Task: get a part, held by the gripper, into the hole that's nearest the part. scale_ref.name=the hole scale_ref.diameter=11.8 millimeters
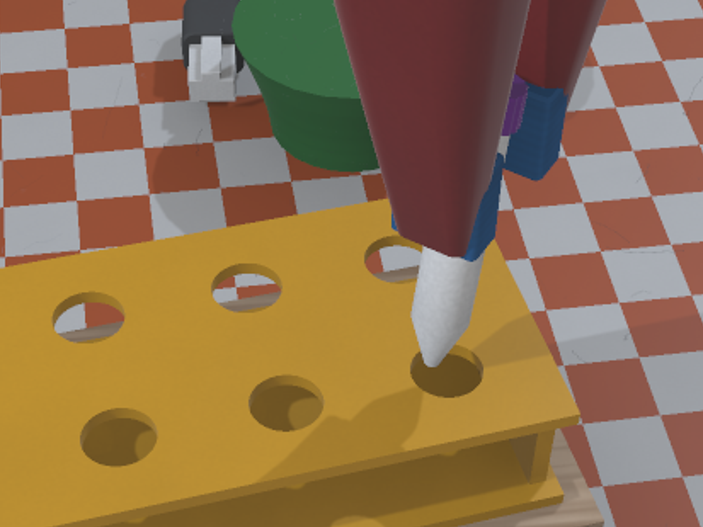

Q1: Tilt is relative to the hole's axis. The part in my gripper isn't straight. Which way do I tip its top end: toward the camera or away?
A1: Toward the camera.
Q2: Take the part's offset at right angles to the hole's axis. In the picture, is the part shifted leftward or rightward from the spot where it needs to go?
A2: It's shifted leftward.
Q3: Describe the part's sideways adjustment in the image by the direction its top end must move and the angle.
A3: Left, 6°
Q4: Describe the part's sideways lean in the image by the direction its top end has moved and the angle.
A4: Right, 6°
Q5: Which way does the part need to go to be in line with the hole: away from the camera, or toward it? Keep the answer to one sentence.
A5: It needs to go away from the camera.
